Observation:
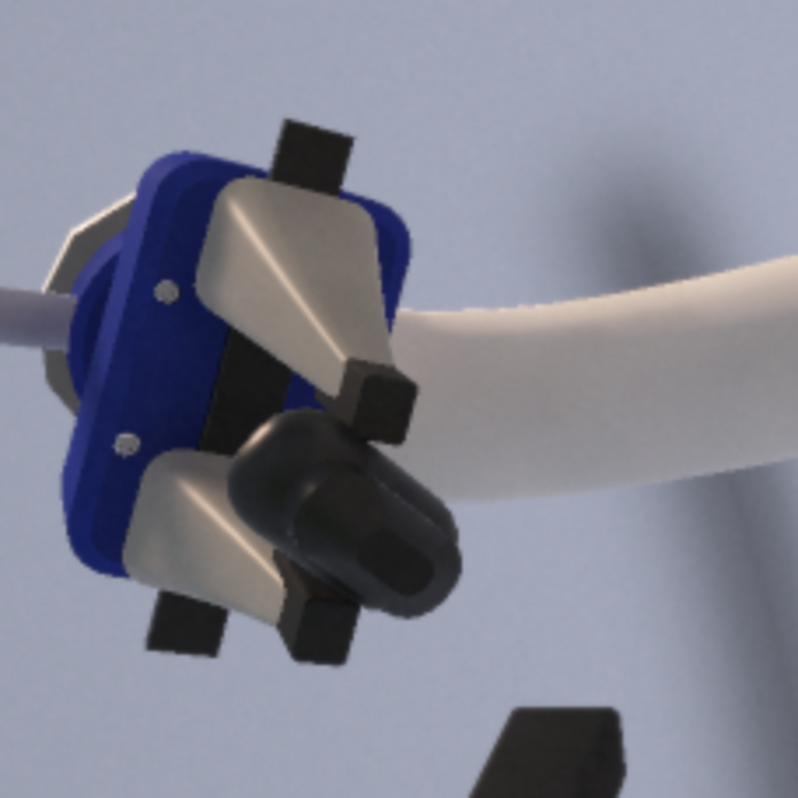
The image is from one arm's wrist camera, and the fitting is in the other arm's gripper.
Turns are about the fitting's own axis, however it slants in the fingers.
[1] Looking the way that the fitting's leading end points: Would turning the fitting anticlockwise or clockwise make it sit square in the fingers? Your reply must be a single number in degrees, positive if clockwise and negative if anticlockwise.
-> 28

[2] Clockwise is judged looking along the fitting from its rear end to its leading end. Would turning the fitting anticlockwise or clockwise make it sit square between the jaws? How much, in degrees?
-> clockwise, 28°
